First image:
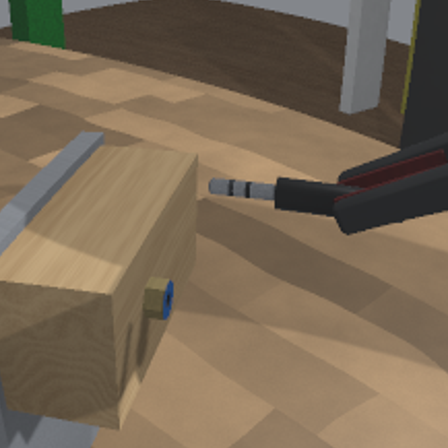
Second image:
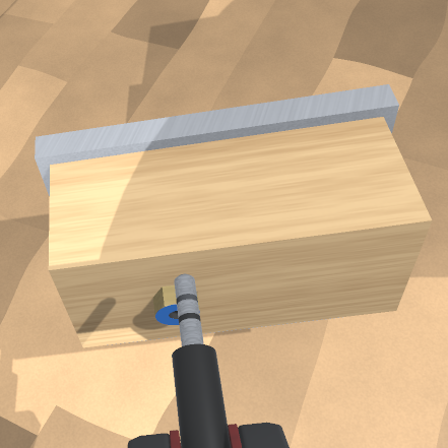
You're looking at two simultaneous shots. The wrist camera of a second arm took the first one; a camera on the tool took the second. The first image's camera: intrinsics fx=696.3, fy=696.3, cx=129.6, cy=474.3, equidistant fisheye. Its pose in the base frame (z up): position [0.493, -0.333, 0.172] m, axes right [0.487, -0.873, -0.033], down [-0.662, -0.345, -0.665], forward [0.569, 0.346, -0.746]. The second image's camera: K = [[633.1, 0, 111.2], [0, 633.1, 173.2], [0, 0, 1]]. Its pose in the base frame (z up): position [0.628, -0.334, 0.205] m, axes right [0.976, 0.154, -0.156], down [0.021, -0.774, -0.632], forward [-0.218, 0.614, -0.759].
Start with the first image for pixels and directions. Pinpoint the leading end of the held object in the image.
[209, 185]
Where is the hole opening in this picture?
[168, 300]
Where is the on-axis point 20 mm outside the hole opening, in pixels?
[253, 313]
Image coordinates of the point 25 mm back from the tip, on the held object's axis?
[329, 200]
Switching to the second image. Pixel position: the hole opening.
[177, 314]
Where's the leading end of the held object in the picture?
[184, 277]
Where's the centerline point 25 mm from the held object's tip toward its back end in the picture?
[203, 425]
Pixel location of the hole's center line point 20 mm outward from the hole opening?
[189, 408]
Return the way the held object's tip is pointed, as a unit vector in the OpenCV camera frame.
[-0.03, -0.74, 0.67]
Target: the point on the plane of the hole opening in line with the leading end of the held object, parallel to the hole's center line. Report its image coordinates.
[178, 237]
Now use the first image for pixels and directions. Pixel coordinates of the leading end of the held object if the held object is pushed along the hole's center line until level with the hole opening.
[170, 181]
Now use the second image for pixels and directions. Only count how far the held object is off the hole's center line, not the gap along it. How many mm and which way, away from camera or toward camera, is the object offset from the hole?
29.3 mm toward the camera.
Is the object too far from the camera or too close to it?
Too close to the camera, by 29.3 mm.
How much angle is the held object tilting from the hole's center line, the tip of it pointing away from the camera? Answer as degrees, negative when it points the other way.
2
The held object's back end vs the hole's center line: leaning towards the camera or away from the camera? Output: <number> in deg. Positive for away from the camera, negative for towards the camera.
-2
